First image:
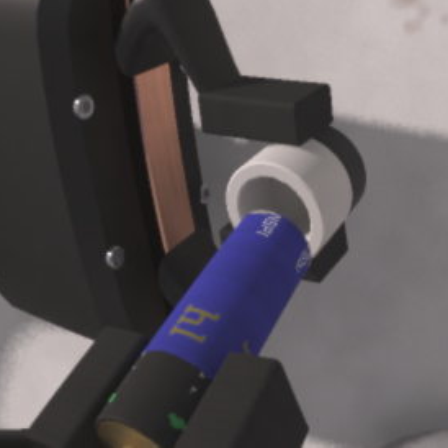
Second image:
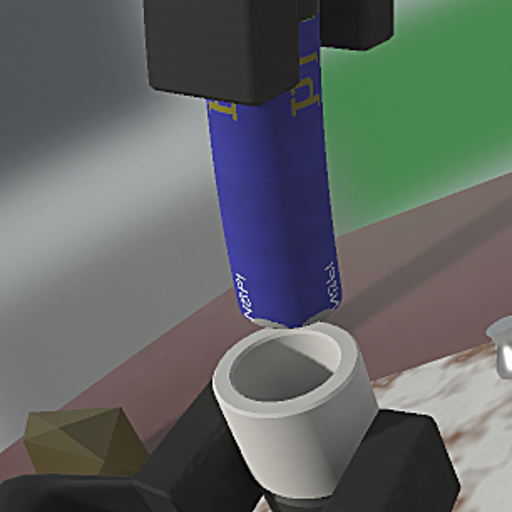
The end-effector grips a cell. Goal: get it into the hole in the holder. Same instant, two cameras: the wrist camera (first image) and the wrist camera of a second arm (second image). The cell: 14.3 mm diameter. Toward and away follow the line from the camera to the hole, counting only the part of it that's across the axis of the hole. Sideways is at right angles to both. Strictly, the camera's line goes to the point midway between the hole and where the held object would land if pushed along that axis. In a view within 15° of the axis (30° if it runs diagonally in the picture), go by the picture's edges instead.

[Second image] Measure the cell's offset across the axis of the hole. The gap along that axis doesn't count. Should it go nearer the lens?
Yes

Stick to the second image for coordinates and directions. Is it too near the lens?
No

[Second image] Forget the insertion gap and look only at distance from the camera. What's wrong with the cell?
Too far from the camera.

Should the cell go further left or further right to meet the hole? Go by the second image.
left

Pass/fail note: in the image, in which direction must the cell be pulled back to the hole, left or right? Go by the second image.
Left

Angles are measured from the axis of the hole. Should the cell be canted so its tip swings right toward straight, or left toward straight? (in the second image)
Right

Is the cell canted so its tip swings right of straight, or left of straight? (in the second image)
Left

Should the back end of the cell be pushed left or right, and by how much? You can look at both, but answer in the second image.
Left, 6°
